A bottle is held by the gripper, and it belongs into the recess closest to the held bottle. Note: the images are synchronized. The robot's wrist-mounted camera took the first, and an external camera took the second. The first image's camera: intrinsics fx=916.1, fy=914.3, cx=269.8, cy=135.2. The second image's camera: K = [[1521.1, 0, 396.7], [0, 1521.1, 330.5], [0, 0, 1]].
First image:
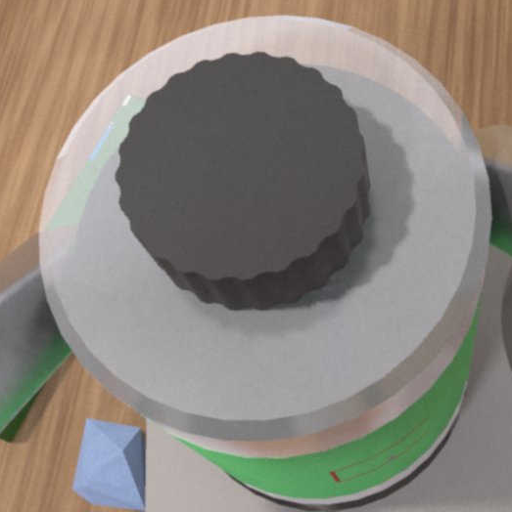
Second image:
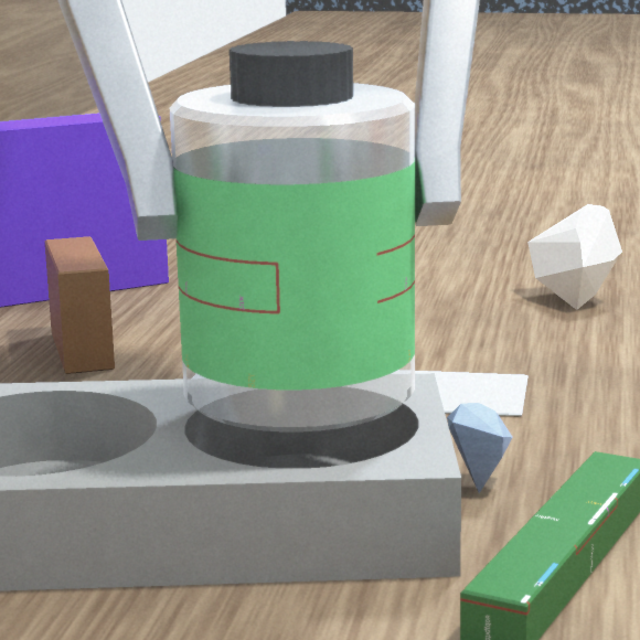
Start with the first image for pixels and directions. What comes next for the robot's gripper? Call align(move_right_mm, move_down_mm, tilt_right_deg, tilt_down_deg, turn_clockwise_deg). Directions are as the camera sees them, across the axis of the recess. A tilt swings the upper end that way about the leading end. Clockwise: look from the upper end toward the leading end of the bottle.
align(-0.4, -0.2, 0, 0, 0)

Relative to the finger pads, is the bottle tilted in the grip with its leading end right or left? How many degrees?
0.0°
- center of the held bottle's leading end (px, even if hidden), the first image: (318, 347)
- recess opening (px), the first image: (321, 356)
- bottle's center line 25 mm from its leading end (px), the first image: (303, 312)
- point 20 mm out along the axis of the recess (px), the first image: (310, 331)
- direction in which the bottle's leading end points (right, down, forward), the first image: [0.15, 0.45, 0.88]
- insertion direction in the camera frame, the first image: [0.15, 0.45, 0.88]
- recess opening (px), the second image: (302, 423)
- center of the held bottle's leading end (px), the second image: (300, 392)
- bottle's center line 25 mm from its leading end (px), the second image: (297, 300)
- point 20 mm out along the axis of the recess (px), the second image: (300, 351)
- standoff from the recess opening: 8 mm
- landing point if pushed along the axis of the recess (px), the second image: (300, 423)
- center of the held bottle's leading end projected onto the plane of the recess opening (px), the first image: (323, 357)
